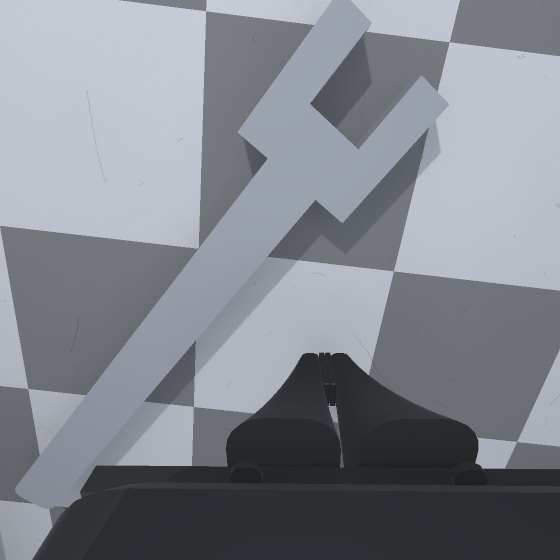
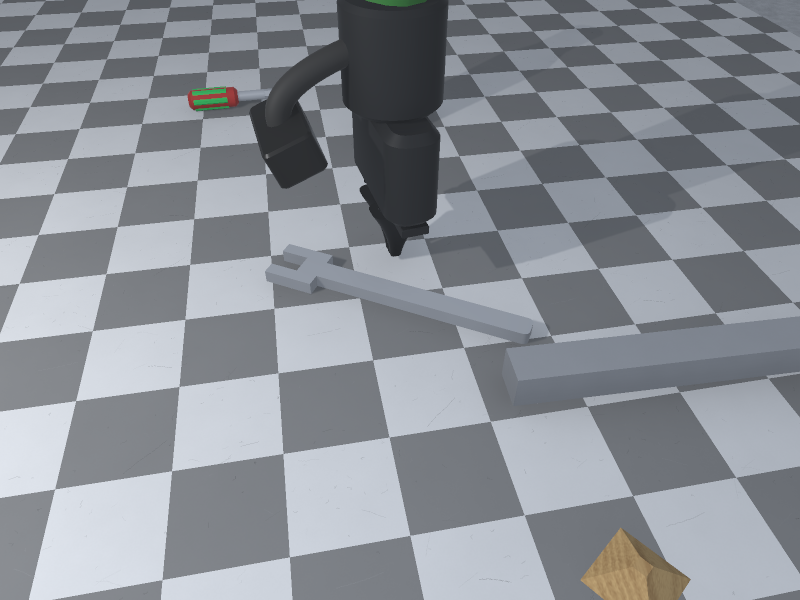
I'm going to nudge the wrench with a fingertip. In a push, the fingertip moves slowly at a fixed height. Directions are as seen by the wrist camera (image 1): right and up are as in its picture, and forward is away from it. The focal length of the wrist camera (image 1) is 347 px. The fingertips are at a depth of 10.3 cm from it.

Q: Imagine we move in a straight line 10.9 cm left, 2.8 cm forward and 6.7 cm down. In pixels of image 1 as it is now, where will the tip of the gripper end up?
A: [26, 521]

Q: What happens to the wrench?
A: It slides along with almost no turn.

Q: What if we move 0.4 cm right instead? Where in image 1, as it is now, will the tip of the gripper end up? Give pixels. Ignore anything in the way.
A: [336, 362]
